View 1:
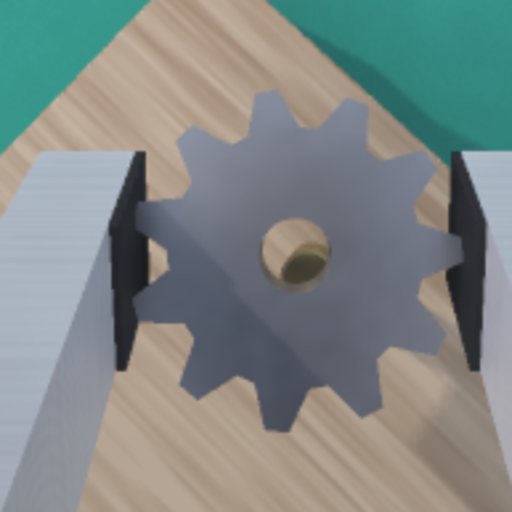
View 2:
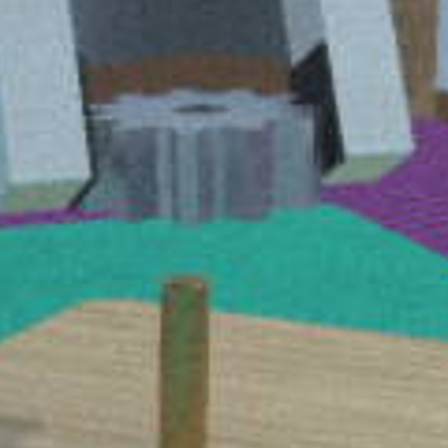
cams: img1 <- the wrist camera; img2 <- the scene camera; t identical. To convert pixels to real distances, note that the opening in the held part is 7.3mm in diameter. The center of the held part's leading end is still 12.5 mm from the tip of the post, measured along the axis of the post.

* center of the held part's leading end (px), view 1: (295, 249)
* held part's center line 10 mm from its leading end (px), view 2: (201, 127)
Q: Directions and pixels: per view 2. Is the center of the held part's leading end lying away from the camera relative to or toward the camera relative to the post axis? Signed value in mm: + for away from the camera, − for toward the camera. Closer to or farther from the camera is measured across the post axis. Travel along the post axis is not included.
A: -3.4
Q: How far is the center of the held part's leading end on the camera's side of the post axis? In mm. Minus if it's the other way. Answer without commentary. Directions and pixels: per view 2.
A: 3.4
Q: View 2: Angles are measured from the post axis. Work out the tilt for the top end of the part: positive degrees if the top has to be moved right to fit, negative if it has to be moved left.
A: +2°
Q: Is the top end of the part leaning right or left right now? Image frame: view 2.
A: Left
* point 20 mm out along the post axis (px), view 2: (187, 140)
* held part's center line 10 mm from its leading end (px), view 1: (295, 254)
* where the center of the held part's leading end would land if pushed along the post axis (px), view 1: (298, 245)
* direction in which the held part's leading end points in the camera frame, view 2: [-0.01, 0.99, 0.16]
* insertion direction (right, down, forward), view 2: [-0.04, 0.99, 0.16]
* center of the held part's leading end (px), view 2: (202, 198)
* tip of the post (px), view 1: (308, 278)
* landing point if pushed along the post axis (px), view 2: (201, 285)
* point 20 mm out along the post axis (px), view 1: (304, 290)
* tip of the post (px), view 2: (185, 279)
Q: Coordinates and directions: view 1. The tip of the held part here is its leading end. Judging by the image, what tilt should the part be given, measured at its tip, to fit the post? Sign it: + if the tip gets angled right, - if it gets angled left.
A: 2°
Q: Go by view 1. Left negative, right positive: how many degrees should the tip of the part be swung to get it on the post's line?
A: 2°
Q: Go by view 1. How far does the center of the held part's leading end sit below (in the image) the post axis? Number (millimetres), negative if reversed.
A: -3.9
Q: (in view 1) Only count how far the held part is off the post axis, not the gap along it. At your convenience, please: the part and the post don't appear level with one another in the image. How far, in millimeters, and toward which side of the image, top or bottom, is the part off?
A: Toward the top, 3.9 mm
